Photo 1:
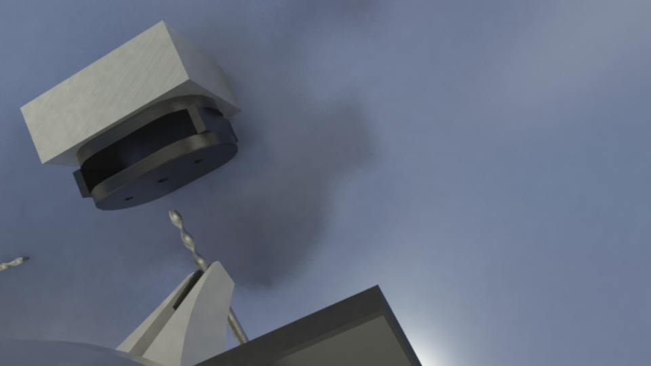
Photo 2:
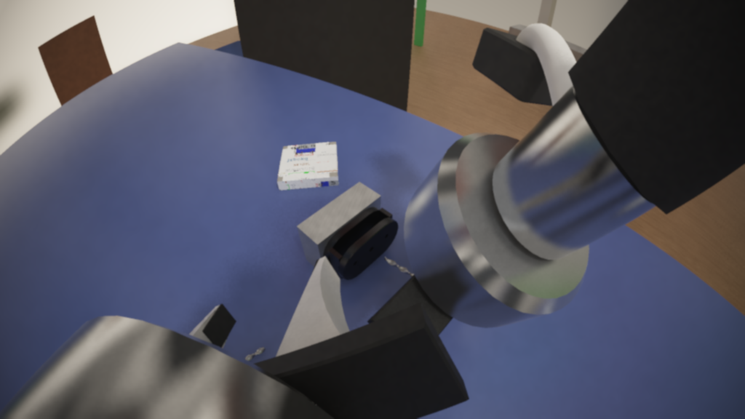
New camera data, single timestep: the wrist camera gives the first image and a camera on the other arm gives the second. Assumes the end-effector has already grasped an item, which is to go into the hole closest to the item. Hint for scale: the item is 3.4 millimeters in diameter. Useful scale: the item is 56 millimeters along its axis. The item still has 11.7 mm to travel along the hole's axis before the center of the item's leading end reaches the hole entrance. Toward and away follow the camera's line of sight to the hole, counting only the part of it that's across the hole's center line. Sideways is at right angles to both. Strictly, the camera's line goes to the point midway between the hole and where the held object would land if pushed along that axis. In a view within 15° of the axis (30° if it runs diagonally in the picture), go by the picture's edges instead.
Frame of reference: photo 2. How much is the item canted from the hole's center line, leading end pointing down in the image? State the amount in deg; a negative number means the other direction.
5

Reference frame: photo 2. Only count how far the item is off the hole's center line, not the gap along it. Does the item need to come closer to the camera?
No.

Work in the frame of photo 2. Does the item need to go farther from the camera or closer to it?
Farther from the camera, by 1.7 mm.
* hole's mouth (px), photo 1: (163, 180)
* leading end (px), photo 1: (172, 211)
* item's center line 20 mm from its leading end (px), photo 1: (200, 262)
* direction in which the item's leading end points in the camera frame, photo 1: [-0.52, -0.85, 0.11]
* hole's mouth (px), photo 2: (371, 249)
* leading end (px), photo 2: (384, 258)
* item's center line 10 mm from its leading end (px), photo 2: (398, 266)
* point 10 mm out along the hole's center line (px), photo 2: (383, 258)
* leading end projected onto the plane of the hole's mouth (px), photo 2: (371, 247)
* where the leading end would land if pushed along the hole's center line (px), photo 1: (159, 180)

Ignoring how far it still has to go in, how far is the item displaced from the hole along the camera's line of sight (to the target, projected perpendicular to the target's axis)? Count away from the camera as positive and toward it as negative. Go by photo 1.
-1.3 mm

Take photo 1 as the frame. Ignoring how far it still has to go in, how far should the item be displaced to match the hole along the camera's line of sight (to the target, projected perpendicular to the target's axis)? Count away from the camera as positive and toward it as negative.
+1.3 mm
